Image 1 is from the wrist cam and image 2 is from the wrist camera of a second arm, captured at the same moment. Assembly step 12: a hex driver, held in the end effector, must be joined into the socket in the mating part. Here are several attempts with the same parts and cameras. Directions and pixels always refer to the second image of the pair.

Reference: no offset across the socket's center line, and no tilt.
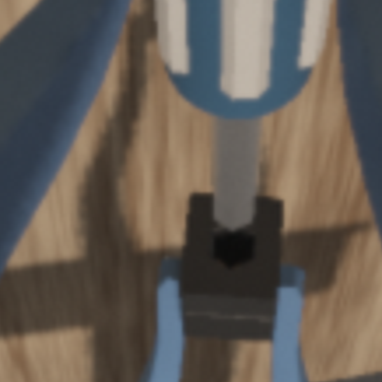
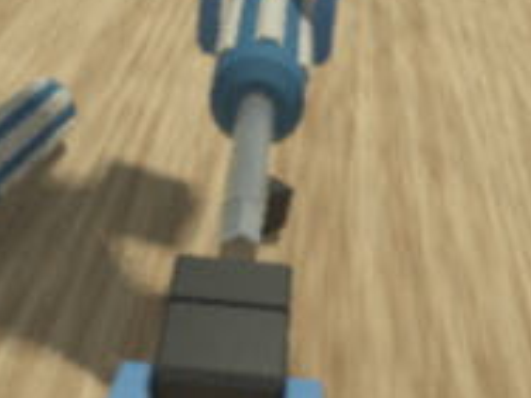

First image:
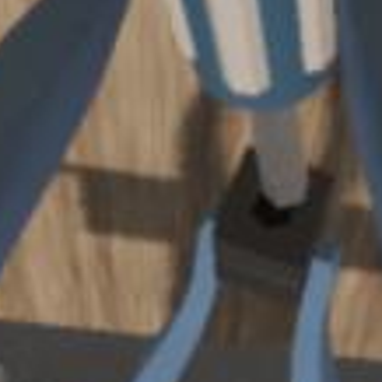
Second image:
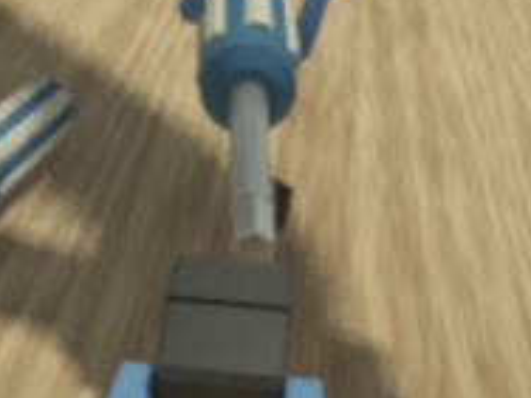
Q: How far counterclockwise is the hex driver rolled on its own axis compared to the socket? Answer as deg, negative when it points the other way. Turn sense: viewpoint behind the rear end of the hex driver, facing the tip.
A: 3

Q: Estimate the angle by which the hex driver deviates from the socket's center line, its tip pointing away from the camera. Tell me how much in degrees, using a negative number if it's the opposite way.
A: 2

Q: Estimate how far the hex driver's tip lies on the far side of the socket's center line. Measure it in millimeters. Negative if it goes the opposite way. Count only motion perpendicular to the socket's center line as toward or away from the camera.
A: -1.4

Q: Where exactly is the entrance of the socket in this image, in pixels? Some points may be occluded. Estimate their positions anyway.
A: (230, 309)

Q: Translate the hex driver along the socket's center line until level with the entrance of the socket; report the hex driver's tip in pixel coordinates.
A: (246, 303)

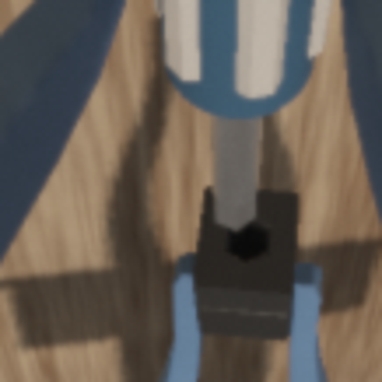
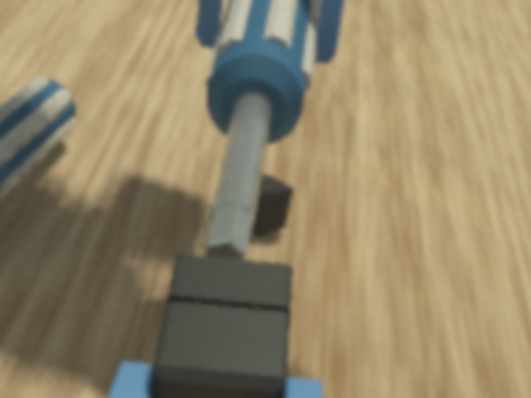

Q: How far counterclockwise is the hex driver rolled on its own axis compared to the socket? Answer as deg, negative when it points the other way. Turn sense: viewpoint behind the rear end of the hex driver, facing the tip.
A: 12

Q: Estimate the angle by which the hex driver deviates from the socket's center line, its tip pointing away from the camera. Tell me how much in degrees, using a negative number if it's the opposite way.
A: 1

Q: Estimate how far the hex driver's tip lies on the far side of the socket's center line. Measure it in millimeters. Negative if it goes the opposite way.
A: -0.4

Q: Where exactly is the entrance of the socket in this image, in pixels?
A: (230, 309)

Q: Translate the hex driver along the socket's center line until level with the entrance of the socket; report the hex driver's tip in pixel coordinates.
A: (216, 305)

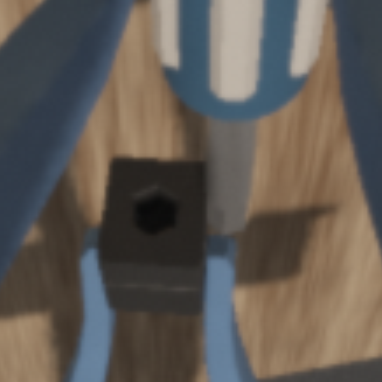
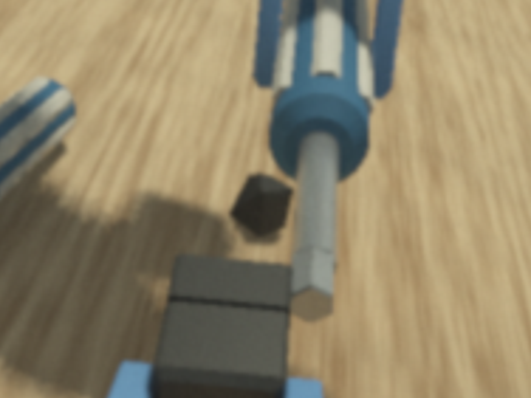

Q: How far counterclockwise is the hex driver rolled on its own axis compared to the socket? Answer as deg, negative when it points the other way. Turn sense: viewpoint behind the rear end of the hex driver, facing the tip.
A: -7

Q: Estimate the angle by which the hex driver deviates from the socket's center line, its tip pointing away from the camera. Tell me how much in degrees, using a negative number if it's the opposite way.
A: -1

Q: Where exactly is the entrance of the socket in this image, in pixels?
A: (230, 309)

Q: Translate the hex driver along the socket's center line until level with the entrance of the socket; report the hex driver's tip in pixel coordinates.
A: (311, 313)

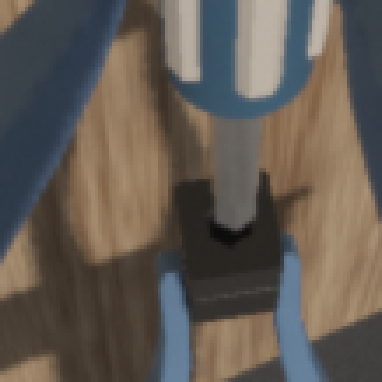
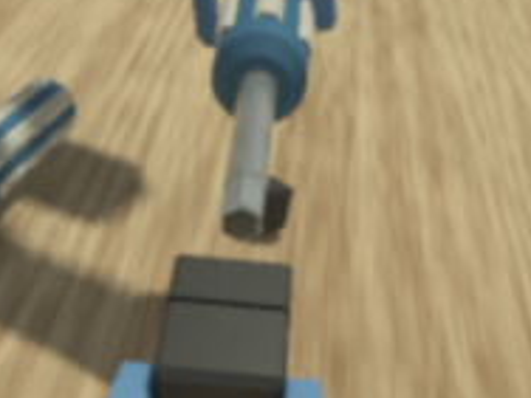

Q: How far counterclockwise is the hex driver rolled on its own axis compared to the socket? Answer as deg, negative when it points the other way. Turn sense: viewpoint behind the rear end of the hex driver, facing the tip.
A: -4

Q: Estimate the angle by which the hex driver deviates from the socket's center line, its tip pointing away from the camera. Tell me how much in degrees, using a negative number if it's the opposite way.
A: 0

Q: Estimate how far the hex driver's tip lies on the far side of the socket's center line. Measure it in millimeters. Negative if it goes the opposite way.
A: -4.0

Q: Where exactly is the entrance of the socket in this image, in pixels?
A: (230, 309)

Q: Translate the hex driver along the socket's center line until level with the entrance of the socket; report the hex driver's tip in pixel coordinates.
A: (232, 286)

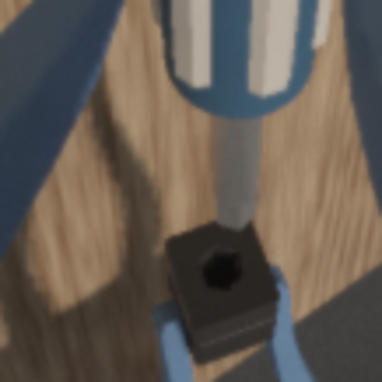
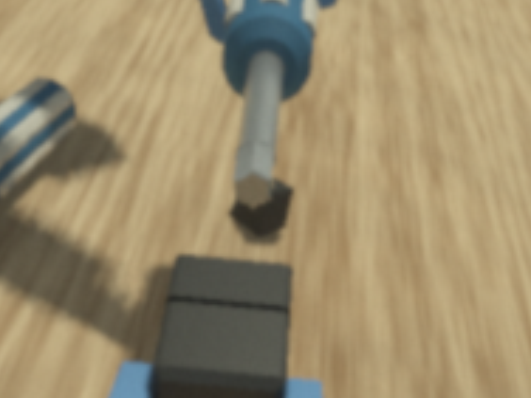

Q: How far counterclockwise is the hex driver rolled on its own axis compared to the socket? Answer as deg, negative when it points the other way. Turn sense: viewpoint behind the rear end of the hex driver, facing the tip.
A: -6

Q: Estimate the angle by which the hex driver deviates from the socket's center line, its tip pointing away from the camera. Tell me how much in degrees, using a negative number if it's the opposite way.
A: 0

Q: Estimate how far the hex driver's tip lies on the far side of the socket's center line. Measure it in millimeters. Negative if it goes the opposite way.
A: -1.8

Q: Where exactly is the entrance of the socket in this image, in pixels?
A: (230, 309)

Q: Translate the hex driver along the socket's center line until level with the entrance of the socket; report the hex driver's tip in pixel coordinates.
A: (238, 300)
